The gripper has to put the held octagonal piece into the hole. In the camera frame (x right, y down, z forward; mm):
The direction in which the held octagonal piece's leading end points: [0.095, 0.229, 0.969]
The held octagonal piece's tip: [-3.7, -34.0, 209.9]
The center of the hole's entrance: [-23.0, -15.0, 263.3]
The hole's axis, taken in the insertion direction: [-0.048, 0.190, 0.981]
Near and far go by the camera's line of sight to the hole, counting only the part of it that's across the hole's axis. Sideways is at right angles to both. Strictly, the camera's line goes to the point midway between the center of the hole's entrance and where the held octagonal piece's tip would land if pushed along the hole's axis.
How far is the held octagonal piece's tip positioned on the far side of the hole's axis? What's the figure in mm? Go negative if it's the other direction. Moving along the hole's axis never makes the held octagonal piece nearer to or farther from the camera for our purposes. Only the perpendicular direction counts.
7.9
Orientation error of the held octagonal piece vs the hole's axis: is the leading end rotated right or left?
right
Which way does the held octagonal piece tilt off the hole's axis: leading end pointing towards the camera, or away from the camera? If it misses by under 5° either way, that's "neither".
neither
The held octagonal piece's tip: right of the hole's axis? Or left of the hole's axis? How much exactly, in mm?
16.8 mm right
